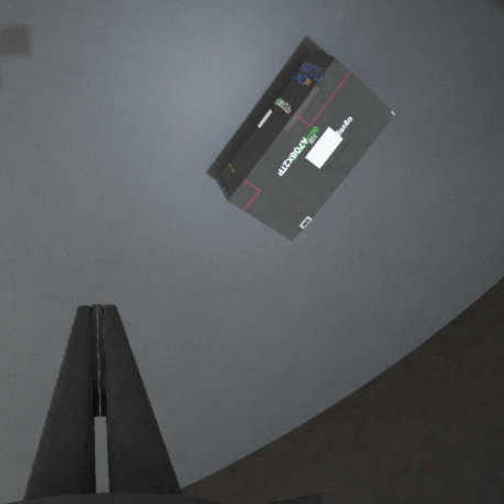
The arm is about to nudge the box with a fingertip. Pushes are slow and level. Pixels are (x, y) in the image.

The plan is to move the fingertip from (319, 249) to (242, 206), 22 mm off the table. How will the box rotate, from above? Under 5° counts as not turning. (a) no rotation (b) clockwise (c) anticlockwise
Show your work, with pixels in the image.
In the image, it goes mostly left.
The center of mass is at (305, 147). Projected to the push's height, it's at (311, 152).
The push's line passes below the center of mass.
Pushing left, below the center of mass, turns it clockwise.
Answer: b
